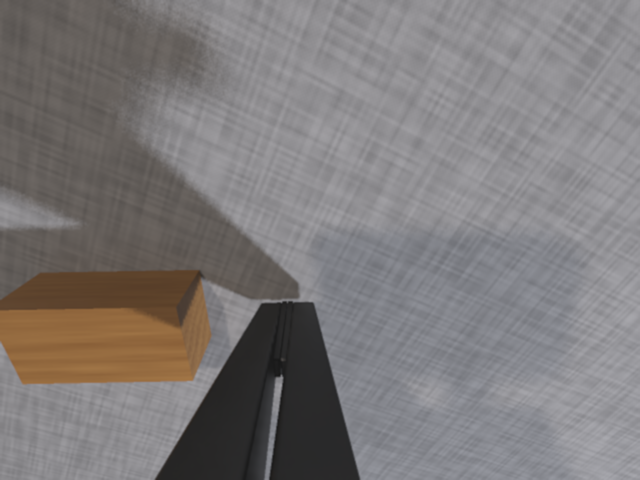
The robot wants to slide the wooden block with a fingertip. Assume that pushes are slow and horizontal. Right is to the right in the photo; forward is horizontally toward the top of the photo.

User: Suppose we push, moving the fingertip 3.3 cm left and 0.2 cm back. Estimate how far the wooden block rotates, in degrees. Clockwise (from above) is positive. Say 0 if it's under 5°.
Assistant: 0

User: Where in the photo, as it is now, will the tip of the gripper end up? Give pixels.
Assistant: (182, 314)

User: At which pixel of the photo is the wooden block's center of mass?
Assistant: (114, 325)
